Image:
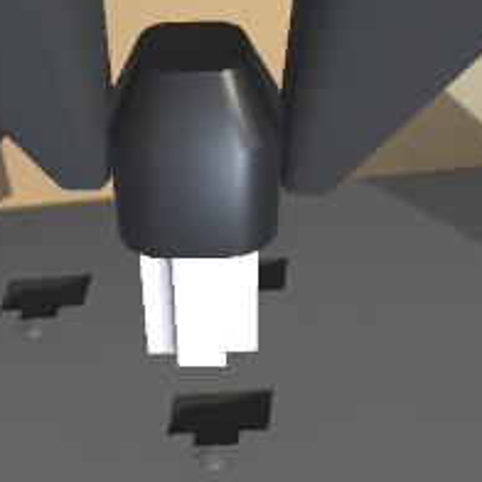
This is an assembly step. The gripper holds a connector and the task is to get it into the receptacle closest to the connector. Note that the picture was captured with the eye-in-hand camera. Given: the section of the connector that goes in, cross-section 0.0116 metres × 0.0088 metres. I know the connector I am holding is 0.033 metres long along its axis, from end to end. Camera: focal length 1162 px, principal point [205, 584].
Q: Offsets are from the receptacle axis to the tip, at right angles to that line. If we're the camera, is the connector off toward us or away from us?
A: toward us
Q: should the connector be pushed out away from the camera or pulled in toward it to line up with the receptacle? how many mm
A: pushed out away from the camera, 1 mm
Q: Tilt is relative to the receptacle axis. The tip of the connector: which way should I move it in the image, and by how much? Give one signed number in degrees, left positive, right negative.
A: -7°
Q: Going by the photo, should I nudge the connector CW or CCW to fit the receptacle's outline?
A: Nudge it 6° CW.
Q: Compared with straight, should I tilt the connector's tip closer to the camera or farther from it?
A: Closer to the camera.
